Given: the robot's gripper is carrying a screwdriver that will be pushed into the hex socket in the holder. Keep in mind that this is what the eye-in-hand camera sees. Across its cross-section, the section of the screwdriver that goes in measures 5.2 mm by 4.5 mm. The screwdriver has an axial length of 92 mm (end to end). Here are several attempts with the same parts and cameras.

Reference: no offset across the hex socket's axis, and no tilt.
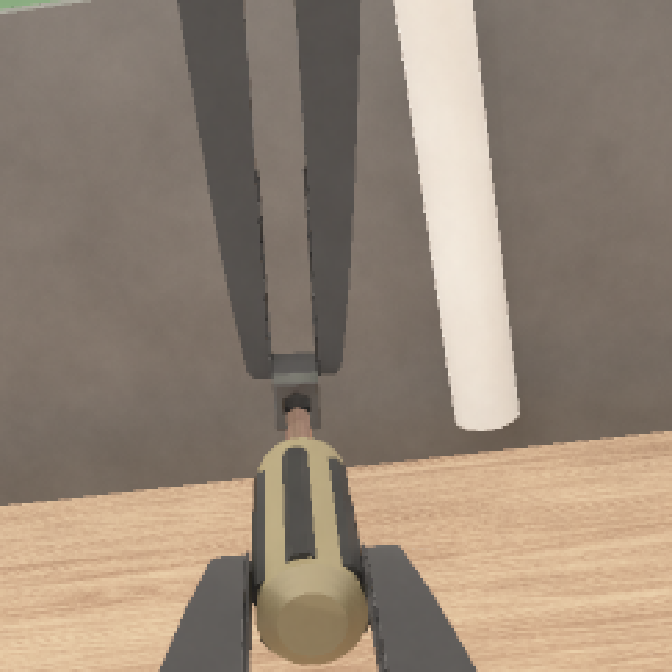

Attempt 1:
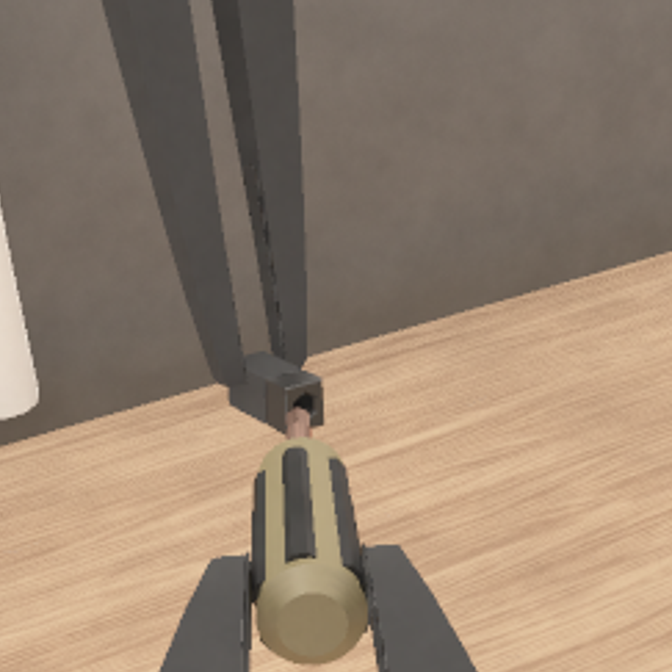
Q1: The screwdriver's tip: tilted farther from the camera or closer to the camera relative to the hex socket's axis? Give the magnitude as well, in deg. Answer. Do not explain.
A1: Farther, 28°
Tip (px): (298, 418)
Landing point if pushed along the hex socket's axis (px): (287, 413)

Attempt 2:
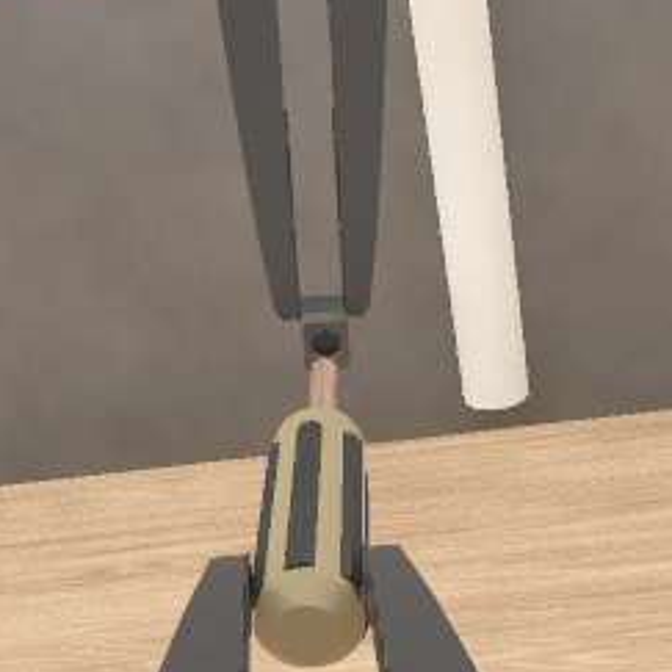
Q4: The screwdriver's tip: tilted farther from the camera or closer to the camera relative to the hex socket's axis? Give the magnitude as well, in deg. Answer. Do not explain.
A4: Closer, 7°
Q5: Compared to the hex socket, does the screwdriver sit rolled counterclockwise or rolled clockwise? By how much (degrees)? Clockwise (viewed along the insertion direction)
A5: 0°
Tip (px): (324, 368)
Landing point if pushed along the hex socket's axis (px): (321, 351)

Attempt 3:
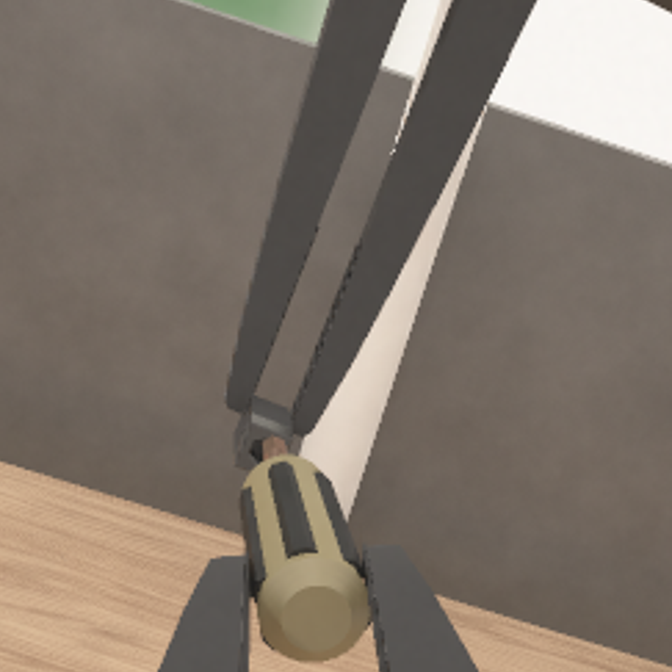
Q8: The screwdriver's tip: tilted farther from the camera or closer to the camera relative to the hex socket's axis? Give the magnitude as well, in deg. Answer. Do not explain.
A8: Farther, 2°
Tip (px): (273, 447)
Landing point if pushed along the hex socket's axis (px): (271, 433)

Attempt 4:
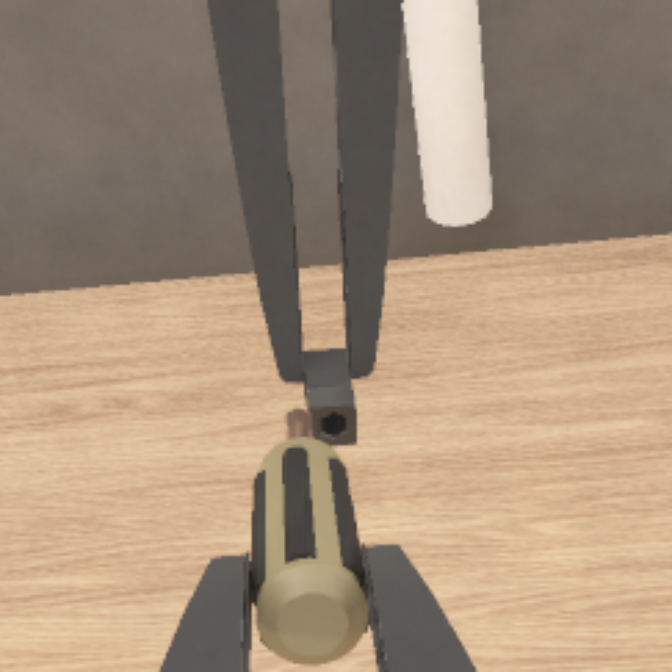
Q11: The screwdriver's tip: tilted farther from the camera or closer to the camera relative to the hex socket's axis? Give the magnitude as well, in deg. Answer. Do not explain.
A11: Farther, 14°
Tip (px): (298, 418)
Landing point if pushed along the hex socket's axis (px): (296, 408)

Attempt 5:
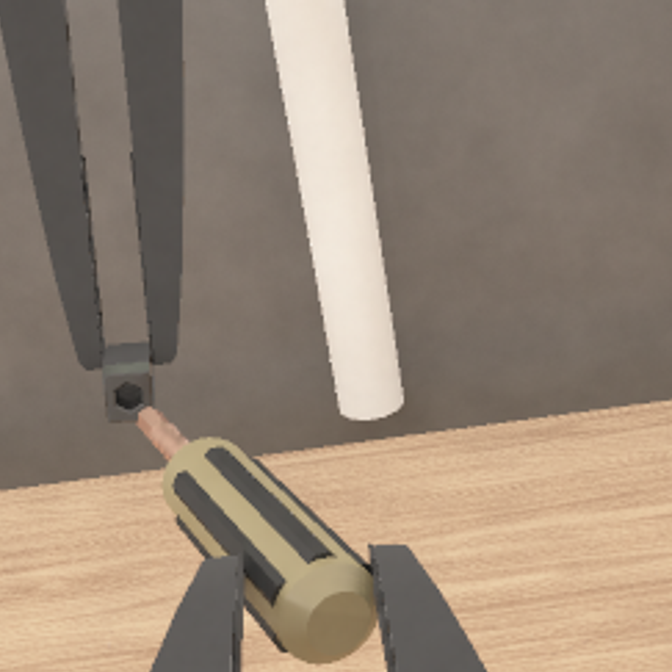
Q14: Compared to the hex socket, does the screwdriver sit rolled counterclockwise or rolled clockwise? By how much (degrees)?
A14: Clockwise, 8°
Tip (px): (148, 418)
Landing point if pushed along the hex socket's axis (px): (149, 400)

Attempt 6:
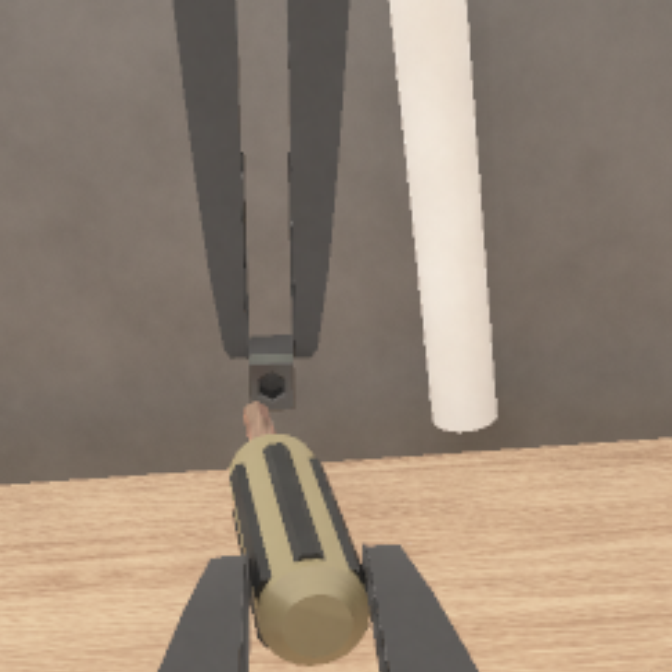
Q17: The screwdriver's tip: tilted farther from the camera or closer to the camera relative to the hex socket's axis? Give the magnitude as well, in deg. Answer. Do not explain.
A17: Closer, 1°
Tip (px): (255, 412)
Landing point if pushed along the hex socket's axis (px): (255, 391)

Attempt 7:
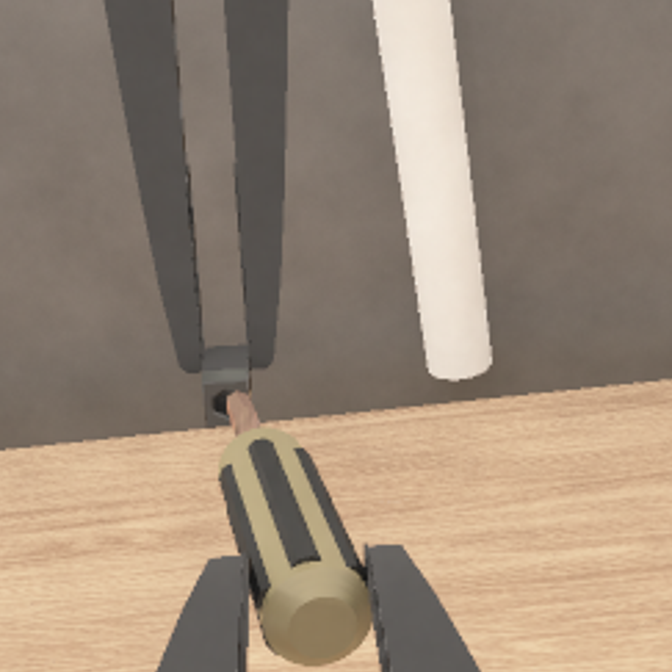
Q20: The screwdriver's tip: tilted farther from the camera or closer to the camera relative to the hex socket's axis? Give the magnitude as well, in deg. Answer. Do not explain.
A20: Farther, 1°
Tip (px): (237, 402)
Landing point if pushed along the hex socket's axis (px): (238, 382)
